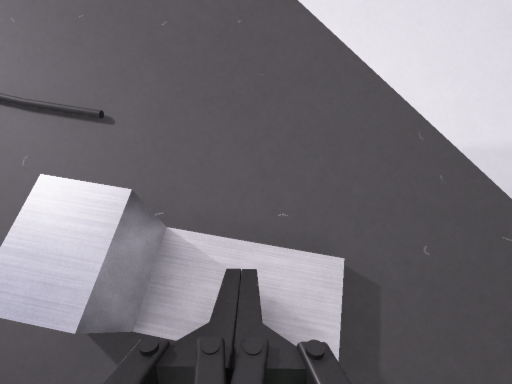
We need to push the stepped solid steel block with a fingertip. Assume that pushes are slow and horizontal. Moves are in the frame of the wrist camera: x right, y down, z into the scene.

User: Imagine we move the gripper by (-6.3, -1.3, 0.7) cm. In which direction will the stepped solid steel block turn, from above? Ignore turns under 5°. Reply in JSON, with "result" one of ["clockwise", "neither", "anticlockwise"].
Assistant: {"result": "neither"}

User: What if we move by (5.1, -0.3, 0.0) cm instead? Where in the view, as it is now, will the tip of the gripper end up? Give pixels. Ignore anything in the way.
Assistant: (380, 280)
